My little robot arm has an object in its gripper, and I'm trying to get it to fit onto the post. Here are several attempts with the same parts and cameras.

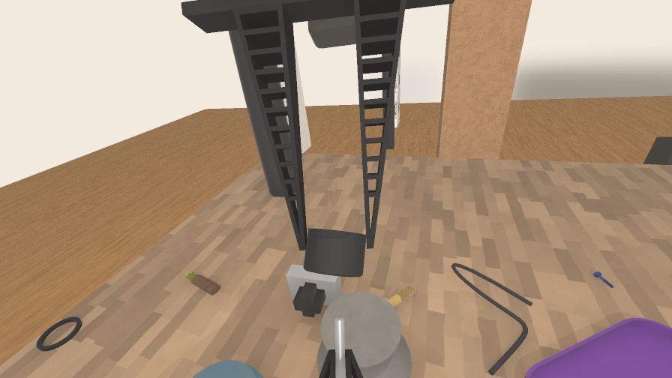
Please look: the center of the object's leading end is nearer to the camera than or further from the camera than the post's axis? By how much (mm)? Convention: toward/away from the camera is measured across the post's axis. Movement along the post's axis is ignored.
Nearer, 2.7 mm

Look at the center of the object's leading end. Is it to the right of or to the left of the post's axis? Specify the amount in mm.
Left, 2.7 mm

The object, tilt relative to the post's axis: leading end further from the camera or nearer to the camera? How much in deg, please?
Further, 1°

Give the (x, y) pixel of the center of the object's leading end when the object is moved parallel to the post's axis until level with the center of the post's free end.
(333, 319)

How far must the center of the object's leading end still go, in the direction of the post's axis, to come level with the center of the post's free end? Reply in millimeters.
21.6 mm

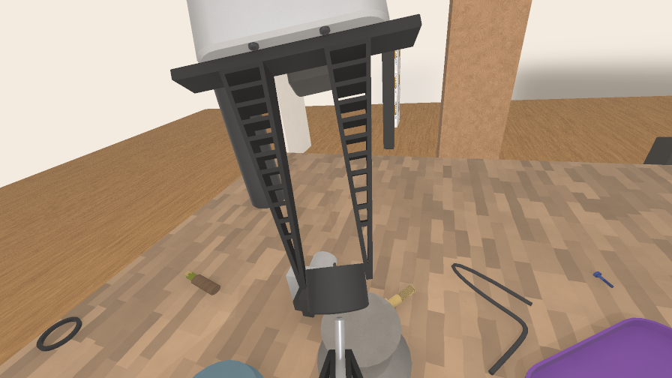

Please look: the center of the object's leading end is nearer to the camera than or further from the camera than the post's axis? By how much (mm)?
Nearer, 1.7 mm

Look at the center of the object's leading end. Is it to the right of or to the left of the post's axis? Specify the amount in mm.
Left, 0.1 mm

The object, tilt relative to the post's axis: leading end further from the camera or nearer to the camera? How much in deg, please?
Nearer, 3°

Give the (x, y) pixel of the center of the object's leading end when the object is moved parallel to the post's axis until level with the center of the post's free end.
(339, 318)

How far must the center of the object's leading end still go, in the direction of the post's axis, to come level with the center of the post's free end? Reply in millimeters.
4.3 mm

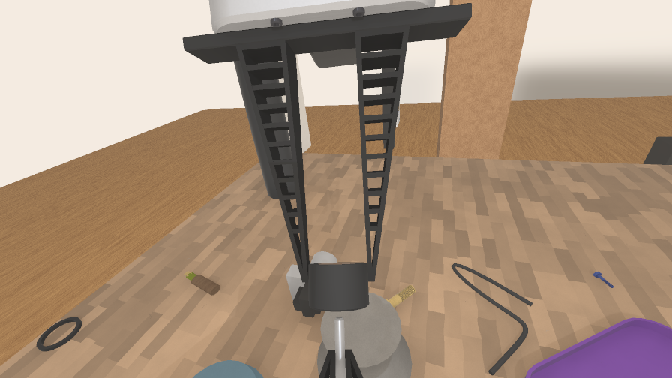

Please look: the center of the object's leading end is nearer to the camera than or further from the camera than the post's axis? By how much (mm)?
0.0 mm

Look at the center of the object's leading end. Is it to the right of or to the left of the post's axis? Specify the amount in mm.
0.0 mm

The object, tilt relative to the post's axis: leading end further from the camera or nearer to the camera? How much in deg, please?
0°

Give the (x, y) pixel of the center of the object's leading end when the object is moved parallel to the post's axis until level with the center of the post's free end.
(339, 317)

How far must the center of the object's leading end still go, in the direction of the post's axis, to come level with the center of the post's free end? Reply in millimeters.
5.6 mm

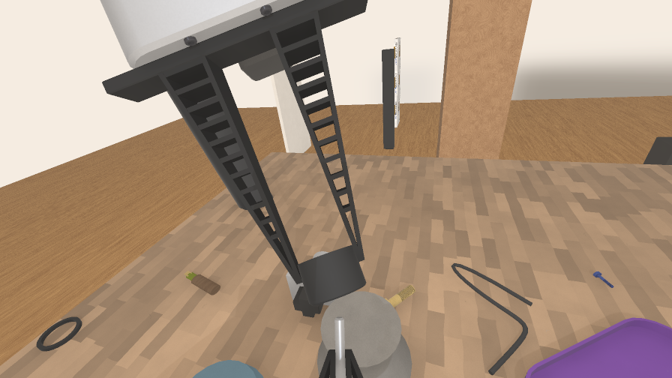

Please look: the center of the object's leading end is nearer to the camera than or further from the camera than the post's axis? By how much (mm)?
Nearer, 1.5 mm

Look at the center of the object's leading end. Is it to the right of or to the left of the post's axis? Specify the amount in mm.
Left, 0.1 mm

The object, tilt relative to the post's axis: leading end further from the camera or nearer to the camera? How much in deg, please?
Nearer, 2°

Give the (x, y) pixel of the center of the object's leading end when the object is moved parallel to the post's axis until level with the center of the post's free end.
(339, 318)

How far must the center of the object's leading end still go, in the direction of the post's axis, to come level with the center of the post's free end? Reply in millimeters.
11.0 mm

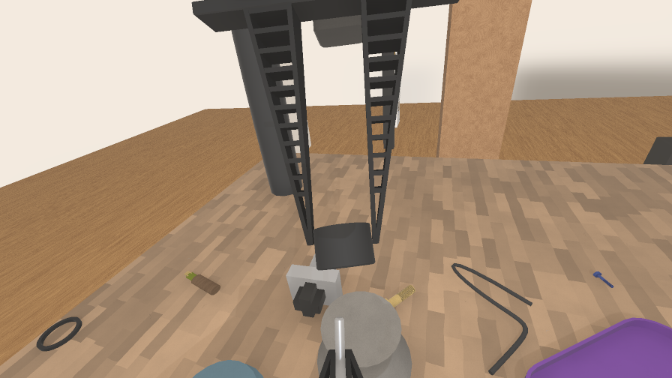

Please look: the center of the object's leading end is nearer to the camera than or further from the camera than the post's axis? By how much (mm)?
Nearer, 1.3 mm

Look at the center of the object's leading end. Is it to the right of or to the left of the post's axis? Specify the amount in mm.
Right, 4.1 mm

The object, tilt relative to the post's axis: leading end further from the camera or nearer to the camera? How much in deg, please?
Nearer, 2°

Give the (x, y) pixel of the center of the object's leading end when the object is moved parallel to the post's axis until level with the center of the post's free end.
(347, 318)

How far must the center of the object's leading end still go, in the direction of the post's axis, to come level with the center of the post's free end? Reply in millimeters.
24.0 mm
